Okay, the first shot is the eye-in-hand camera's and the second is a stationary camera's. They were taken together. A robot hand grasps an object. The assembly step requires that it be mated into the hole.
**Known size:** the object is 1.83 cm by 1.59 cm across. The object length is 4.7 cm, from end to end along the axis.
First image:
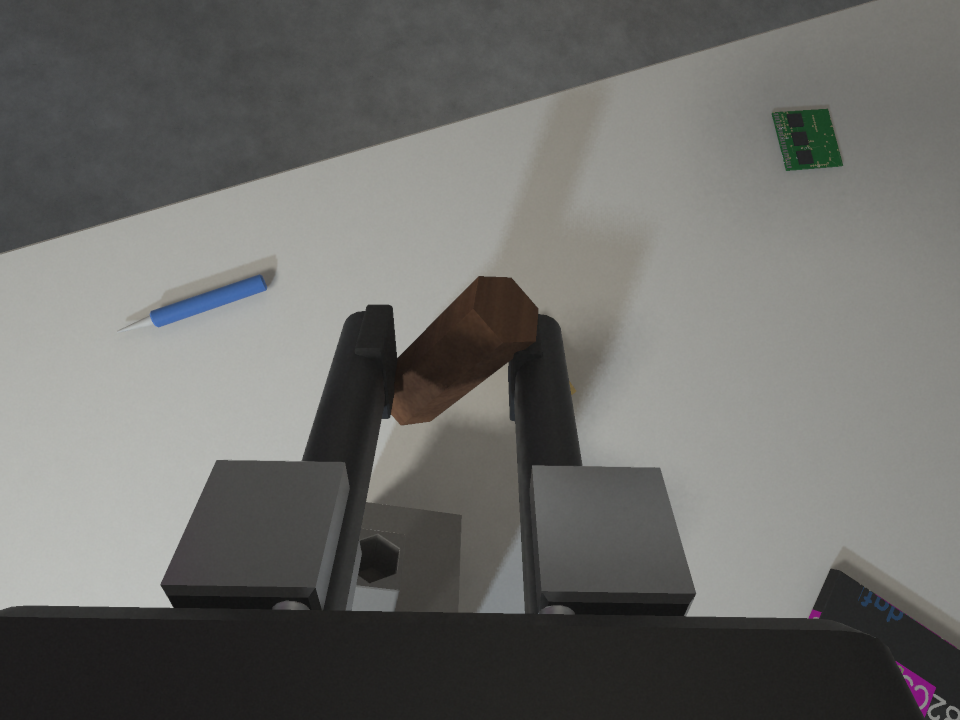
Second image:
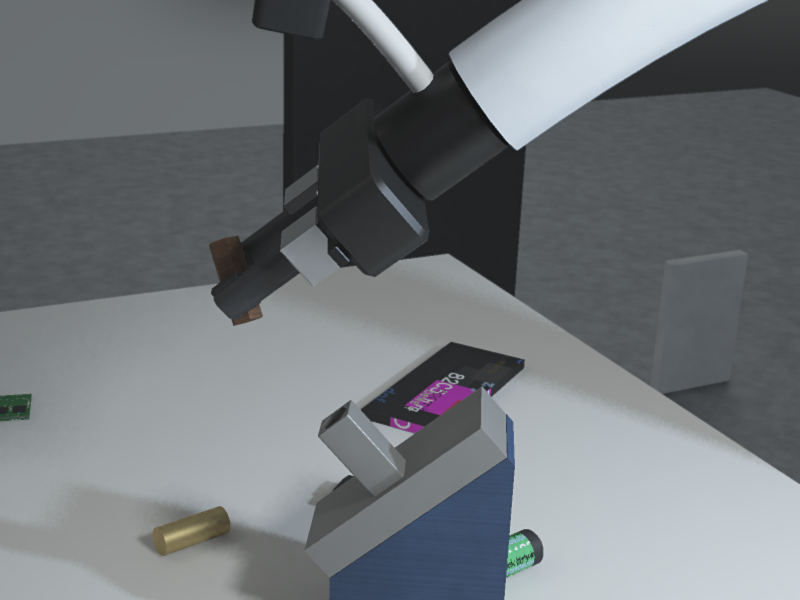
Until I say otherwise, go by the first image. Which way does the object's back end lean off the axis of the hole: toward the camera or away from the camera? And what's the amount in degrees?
toward, 19 deg
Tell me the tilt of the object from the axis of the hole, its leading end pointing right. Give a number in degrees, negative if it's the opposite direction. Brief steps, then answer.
Leading end at [407, 395]
30 mm back along its center line: [466, 344]
If it were straight, that would be at [424, 301]
The difference has a component of 47.9 px right
At about 4.27 px/mm, that's 47.9 / 4.27 = 11.2 mm
Its back end leans asin(11.2 / 30) = 22° that way, so its leading end points left
Answer: -22
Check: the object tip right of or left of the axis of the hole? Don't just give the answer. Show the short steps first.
Leading end at [407, 395], hole at [373, 557]
Gap along the axis ≈ 73.3 mm
Pushed straight in, it lands at [379, 557]
Its miss has a component of 5.7 px right
Scale that way ≈ 2.99 px/mm
Offset = 5.7 / 2.99 = 1.9 mm
Answer: right
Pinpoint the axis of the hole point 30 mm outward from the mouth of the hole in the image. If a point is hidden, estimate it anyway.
[383, 500]
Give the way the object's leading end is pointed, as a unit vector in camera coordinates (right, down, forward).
[-0.54, 0.44, 0.72]
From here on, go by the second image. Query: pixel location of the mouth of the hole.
[334, 417]
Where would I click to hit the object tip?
[248, 321]
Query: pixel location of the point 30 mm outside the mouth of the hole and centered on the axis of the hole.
[299, 379]
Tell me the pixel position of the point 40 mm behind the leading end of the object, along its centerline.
[227, 251]
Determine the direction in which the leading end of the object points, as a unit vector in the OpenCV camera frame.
[0.30, 0.95, -0.05]
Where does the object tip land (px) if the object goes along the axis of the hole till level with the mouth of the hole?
[334, 416]
